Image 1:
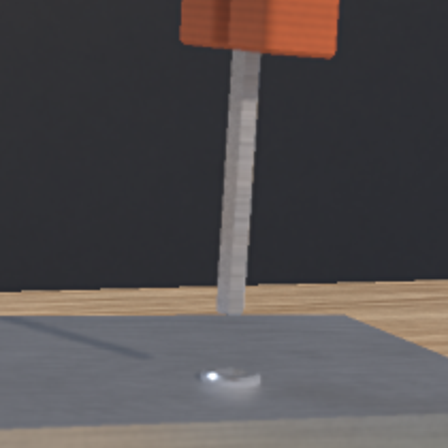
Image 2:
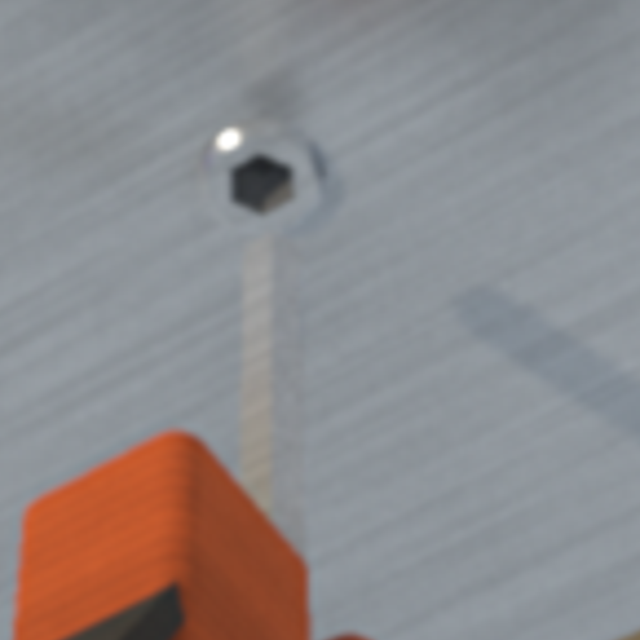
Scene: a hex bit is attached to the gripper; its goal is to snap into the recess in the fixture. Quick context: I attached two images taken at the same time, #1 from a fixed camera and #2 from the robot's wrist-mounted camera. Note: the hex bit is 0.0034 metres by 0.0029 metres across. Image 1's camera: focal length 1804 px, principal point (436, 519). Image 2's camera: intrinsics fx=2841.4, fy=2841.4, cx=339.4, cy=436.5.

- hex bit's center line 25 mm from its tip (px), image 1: (244, 86)
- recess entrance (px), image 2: (261, 184)
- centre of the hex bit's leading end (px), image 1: (229, 312)
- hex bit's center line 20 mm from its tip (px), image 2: (273, 500)
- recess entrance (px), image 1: (231, 371)
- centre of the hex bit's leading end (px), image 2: (274, 256)
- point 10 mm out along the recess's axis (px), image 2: (260, 291)
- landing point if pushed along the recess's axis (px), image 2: (274, 185)
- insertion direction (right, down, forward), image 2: [-0.02, -0.60, 0.80]
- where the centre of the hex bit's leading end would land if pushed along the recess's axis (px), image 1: (225, 371)
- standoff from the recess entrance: 6.8 mm
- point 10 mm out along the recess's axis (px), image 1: (237, 284)
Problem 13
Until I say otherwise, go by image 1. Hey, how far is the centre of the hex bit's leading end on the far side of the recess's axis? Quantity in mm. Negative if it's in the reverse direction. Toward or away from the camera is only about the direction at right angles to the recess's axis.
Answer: +0.2
